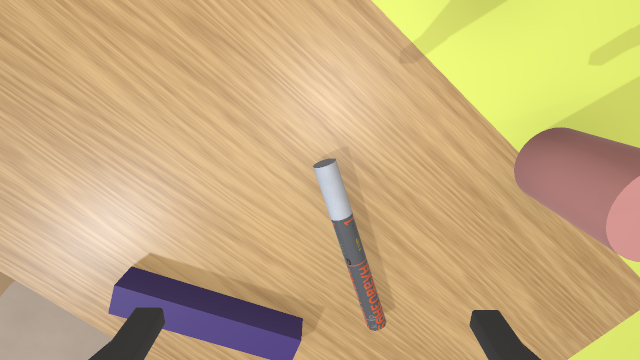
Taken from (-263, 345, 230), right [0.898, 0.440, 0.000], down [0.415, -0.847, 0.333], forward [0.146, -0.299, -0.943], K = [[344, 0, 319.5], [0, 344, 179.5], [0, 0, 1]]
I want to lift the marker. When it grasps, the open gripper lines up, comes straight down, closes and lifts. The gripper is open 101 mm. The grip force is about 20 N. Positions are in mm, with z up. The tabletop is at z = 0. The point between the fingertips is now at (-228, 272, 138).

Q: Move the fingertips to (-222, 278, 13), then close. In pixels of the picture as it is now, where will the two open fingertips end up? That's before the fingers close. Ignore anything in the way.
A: (255, 181) and (406, 183)

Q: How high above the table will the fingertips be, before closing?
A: 13 mm

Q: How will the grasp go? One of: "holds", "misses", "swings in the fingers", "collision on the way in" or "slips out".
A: slips out

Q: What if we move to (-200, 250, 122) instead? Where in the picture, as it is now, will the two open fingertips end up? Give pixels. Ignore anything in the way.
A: (231, 353) and (481, 355)

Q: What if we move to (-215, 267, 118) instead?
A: (212, 301) and (467, 303)

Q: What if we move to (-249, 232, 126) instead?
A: (93, 351) and (353, 353)

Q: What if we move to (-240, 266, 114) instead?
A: (156, 274) and (410, 276)

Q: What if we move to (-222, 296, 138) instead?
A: (204, 267) and (527, 269)

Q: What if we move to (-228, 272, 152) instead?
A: (143, 350) and (490, 352)
